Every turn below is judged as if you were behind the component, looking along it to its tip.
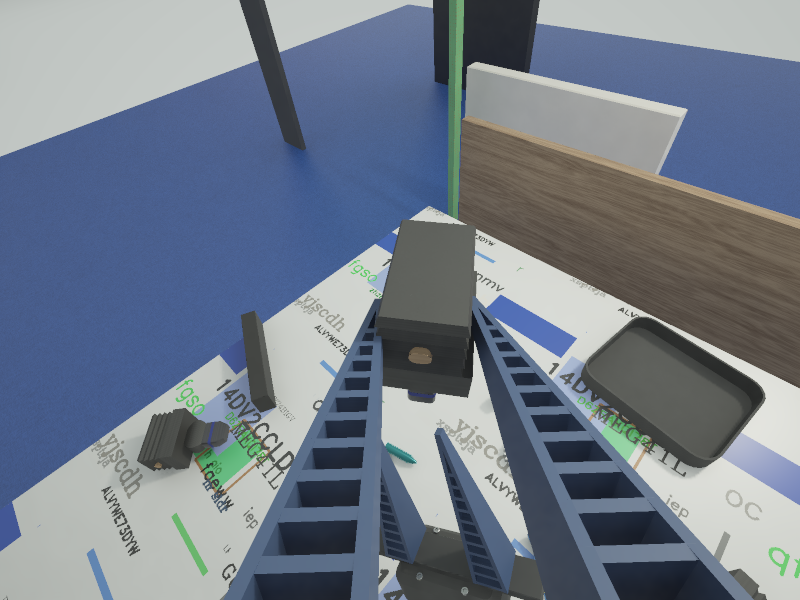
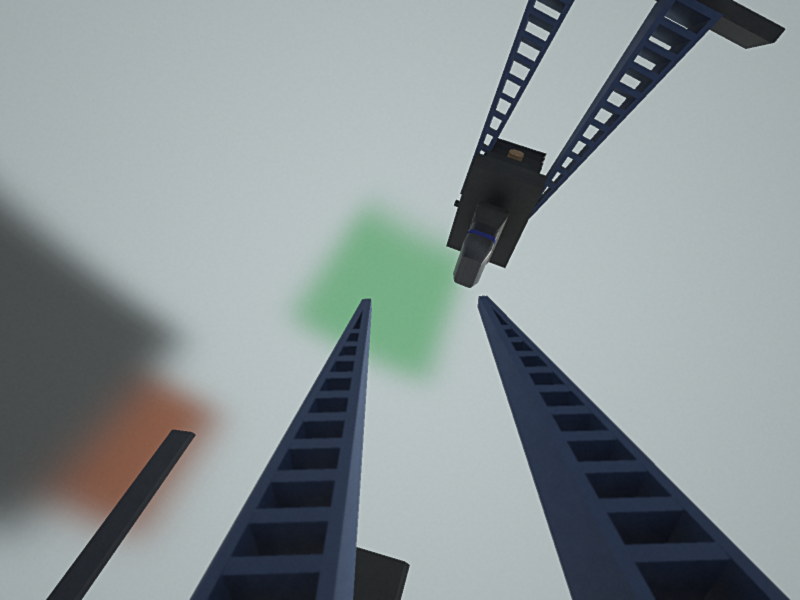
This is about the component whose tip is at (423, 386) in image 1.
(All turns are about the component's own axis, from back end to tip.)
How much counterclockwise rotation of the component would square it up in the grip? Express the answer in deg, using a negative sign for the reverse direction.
11
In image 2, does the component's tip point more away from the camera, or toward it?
Toward
